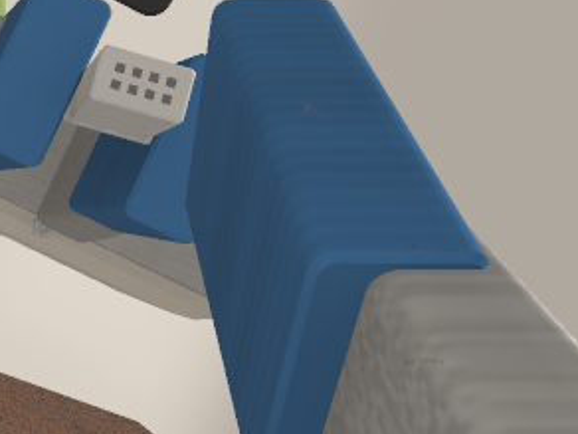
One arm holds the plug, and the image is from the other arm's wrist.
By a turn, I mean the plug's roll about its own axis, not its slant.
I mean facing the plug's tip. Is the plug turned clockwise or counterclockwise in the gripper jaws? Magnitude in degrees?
10° counterclockwise
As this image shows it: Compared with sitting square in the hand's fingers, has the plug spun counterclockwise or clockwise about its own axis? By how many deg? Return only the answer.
10° counterclockwise
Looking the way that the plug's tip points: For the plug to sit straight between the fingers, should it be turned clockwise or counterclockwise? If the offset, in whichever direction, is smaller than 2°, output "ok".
counterclockwise
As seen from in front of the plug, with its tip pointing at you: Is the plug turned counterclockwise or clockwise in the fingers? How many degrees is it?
10° counterclockwise
